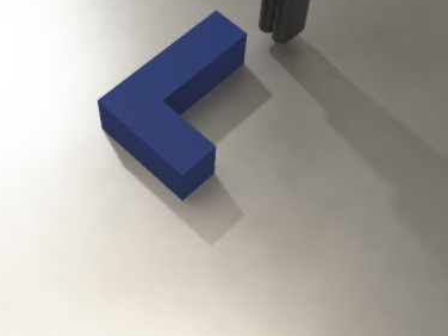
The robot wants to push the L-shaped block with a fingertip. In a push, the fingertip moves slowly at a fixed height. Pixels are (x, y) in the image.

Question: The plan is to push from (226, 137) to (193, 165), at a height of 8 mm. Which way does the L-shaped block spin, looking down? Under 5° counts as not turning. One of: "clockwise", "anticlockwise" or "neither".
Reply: clockwise
